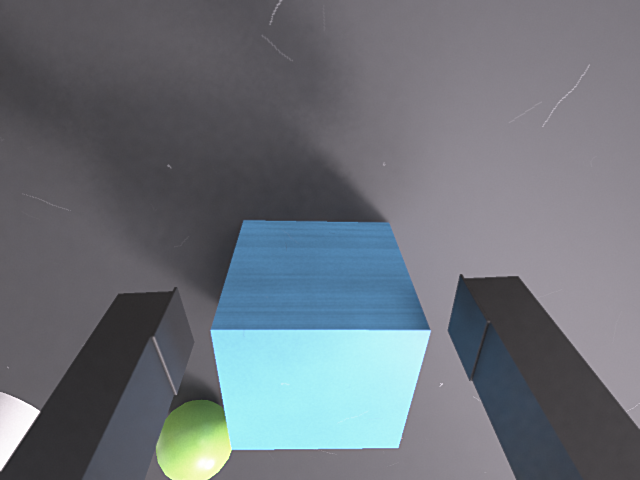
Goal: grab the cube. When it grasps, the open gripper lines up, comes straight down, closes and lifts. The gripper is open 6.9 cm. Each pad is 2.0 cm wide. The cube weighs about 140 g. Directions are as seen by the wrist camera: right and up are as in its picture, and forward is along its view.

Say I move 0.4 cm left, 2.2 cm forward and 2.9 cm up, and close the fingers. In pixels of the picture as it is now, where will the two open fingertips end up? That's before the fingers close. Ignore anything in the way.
[197, 211] and [414, 202]

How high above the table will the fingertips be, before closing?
1.3 cm

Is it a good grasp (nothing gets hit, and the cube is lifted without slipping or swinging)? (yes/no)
no
